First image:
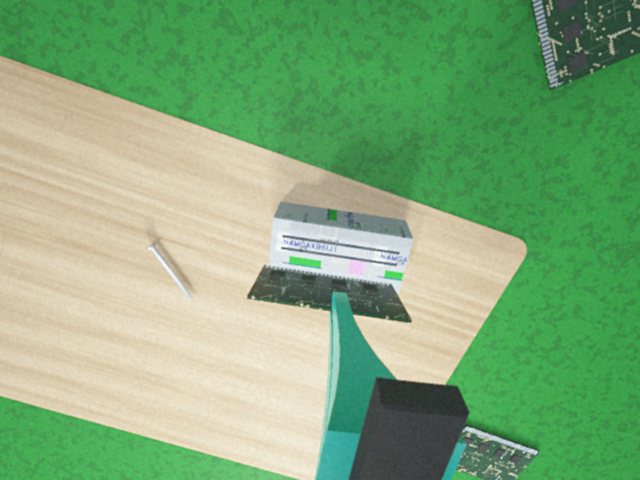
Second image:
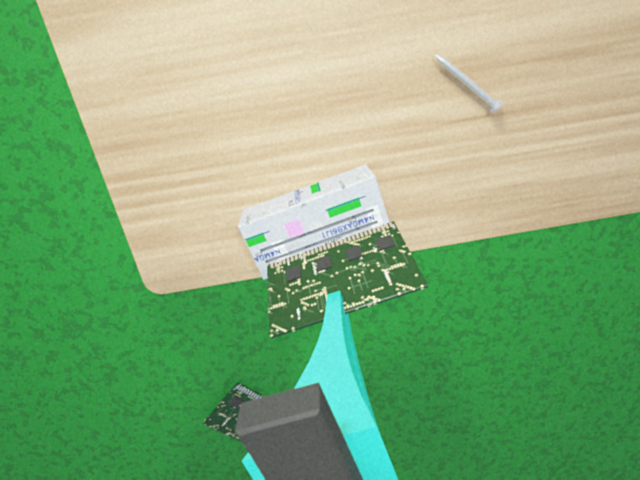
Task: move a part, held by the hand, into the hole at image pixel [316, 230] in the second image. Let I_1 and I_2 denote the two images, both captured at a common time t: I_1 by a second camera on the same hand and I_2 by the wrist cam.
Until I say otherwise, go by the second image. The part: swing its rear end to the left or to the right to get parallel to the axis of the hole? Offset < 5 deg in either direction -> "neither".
neither
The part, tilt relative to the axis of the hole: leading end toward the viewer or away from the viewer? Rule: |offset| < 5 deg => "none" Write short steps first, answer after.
If it were straight, the part would be seen about 24° from end-on
It's seen about 37° from end-on
Its rear end leans 37 - 24 = 13° away from the viewer, so its leading end points toward the viewer
Final answer: Toward
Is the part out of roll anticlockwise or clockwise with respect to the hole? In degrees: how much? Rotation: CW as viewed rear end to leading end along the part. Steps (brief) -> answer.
Across its leading end, its midline runs from (269, 264) to (391, 222)
Matched to the hole, that would run from (269, 265) to (391, 222)
So it's rolled about 1° clockwise
Final answer: Clockwise, 1 deg
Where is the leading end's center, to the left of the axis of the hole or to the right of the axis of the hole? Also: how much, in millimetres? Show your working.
Leading end at (330, 244), hole at (316, 230)
Gap along the axis ≈ 22.3 mm
Pushed straight in, it lands at (325, 226)
Its miss has a component of 9.8 px to the right
Scale that way ≈ 1.93 px/mm
Offset = 9.8 / 1.93 = 5.1 mm
Final answer: Right, 5.1 mm
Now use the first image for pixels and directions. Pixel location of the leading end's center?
(327, 275)
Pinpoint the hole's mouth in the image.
(338, 256)
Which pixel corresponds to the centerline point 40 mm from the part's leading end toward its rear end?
(329, 305)
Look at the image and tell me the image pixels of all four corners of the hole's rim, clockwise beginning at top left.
(282, 246), (396, 263), (395, 266), (281, 249)
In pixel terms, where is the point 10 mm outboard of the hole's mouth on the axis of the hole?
(338, 265)
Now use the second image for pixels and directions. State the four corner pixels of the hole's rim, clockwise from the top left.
(260, 249), (372, 208), (373, 211), (262, 252)
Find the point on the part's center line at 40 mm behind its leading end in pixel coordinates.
(345, 304)
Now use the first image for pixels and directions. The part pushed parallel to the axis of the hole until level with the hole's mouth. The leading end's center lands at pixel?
(329, 255)
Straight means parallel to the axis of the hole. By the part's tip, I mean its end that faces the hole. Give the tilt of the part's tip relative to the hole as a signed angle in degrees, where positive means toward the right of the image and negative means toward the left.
-2°
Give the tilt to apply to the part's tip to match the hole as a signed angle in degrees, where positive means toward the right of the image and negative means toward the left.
+2°
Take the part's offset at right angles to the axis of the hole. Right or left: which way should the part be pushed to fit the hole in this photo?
It should be pushed to the right.
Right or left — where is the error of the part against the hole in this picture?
Left
